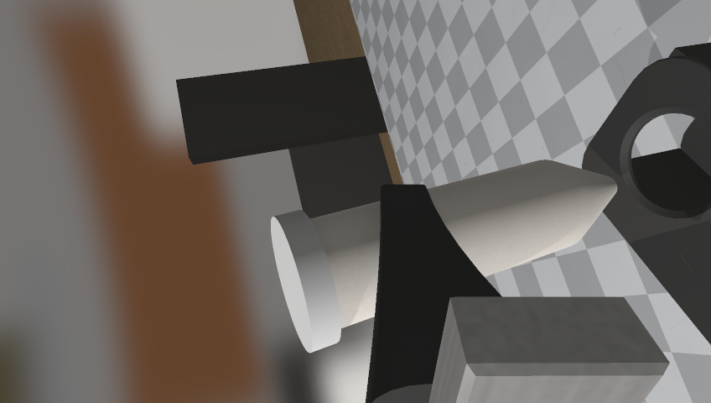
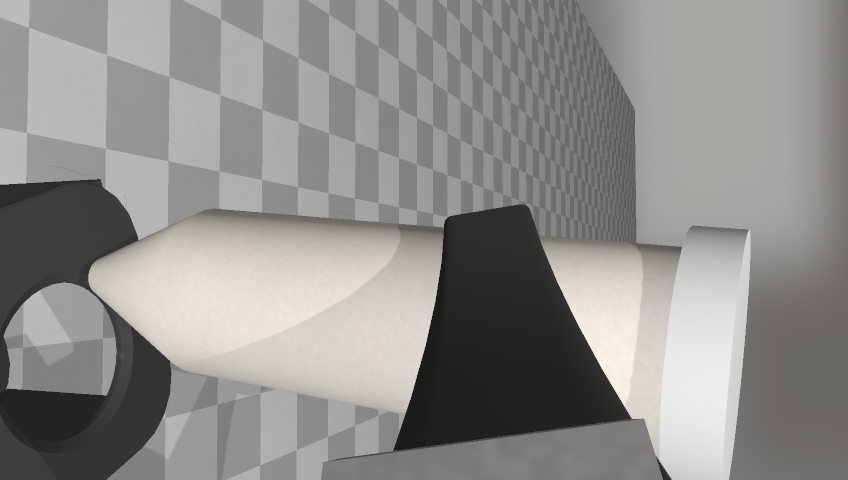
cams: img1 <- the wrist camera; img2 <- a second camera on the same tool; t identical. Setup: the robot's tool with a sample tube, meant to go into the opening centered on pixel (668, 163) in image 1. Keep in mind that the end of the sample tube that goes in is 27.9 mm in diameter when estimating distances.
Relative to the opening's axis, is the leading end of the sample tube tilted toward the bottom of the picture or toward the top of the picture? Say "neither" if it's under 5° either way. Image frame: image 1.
neither
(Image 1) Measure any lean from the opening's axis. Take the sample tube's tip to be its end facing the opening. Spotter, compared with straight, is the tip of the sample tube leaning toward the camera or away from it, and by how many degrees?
Away from the camera, 6.3°
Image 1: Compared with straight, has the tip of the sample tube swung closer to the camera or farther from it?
farther
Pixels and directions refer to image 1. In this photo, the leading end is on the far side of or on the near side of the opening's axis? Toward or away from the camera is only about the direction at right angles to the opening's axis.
far side
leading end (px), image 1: (607, 186)
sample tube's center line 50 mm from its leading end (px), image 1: (484, 224)
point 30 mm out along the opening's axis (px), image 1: (584, 182)
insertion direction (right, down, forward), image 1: [0.96, -0.20, 0.22]
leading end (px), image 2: (103, 275)
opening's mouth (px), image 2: (70, 361)
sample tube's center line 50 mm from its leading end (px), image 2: (337, 308)
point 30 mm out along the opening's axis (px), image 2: (204, 367)
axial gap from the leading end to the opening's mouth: 8 mm
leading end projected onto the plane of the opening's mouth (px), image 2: (70, 275)
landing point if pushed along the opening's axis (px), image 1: (626, 182)
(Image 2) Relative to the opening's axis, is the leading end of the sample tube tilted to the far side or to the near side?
far side
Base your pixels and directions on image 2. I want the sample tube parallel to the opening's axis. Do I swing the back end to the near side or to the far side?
far side
